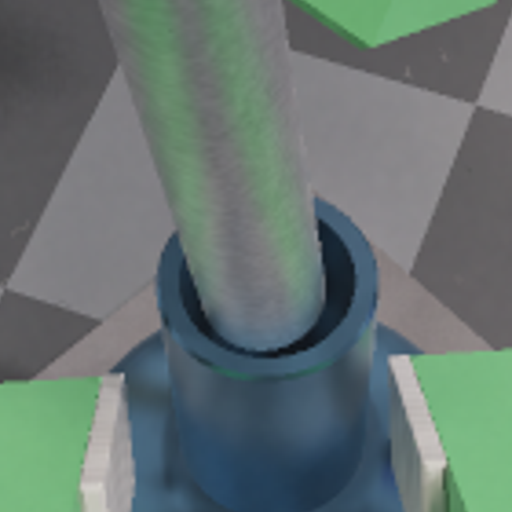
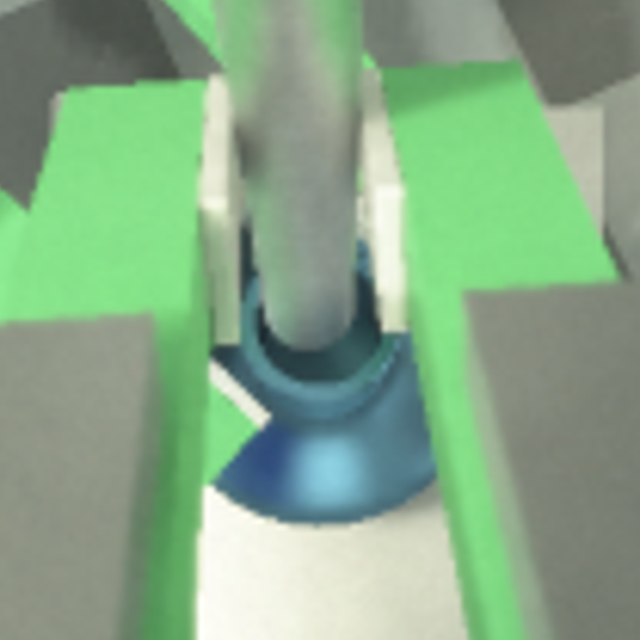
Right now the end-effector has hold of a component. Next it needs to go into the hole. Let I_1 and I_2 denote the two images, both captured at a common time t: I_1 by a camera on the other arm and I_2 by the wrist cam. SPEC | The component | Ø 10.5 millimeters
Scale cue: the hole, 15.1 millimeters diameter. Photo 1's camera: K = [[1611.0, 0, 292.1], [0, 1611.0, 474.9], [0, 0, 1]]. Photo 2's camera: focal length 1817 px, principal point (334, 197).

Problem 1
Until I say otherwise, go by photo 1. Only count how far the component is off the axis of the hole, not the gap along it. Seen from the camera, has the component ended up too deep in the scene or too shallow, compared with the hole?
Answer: Too shallow
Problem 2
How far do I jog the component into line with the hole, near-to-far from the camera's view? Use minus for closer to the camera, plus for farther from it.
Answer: +2.0 mm
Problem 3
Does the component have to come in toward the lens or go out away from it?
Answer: out
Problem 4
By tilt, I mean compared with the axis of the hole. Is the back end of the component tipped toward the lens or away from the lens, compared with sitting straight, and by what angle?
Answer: Toward the lens, 5.2°
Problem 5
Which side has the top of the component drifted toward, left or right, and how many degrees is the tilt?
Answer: Left, 4.8°
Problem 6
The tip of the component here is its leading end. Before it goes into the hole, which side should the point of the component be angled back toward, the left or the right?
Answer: It should be angled back toward the left.
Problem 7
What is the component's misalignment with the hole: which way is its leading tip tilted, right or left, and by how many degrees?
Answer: Right, 4.8 degrees
